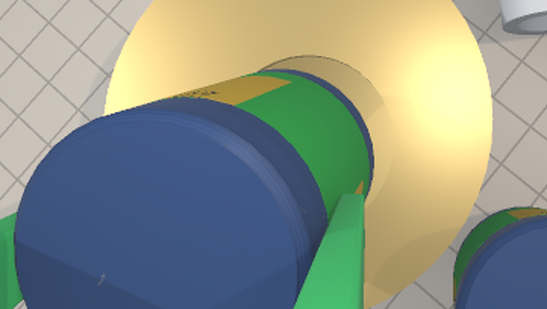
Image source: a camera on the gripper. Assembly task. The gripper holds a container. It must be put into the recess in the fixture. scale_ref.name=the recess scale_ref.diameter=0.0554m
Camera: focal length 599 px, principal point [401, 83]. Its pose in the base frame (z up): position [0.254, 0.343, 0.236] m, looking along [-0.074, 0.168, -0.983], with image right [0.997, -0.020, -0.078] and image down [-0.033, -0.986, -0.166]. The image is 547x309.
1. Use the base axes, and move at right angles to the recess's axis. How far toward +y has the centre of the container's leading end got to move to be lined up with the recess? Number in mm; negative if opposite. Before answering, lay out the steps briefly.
Move to the right ≈ 1.8 mm, along [1.00, -0.02, 0.00]
Move toward the bottom of the picture ≈ -5.4 mm, along [-0.02, -1.00, 0.00]
y: 1.8 × -0.02 + -5.4 × -1.0 = 5.4 mm
=> +5.4
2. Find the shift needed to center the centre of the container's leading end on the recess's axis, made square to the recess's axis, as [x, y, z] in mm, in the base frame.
[1.9, 5.3, 0.0]
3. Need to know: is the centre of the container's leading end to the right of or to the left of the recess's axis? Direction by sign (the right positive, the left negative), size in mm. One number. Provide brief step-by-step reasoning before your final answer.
Leading end at [285, 158], recess at [304, 142]
Gap along the axis ≈ 14.7 mm
Pushed straight in, it lands at [298, 160]
Its miss has a component of 5.6 px to the left
Scale that way ≈ 3.19 px/mm
Offset = 5.6 / 3.19 = 1.8 mm
=> -1.8
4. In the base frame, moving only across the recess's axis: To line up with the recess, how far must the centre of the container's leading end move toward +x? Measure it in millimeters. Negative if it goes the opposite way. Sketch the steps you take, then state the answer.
Move to the right ≈ 1.8 mm, along [1.00, -0.02, 0.00]
Move toward the bottom of the picture ≈ -5.4 mm, along [-0.02, -1.00, 0.00]
x: 1.8 × 1.0 + -5.4 × -0.02 = 1.9 mm
=> +1.9
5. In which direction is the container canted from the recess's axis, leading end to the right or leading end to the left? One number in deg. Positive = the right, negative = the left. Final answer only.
+1
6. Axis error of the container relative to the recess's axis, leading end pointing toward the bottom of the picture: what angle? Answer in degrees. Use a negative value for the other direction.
-16
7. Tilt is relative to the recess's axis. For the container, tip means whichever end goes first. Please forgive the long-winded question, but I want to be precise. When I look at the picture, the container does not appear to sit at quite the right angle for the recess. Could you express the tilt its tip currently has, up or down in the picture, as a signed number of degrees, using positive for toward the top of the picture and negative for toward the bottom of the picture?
+16°
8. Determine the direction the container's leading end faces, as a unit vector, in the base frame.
[0.03, 0.28, -0.96]
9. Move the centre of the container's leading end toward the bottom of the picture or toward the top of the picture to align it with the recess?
Up
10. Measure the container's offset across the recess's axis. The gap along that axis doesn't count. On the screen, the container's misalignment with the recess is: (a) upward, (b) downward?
(b) downward
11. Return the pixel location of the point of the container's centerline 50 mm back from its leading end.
[214, 217]
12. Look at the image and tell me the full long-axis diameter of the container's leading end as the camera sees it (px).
167 px
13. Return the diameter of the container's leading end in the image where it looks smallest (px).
158 px
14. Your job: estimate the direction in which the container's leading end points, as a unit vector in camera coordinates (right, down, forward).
[0.10, -0.11, 0.99]
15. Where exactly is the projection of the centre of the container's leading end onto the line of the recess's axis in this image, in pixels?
[292, 139]
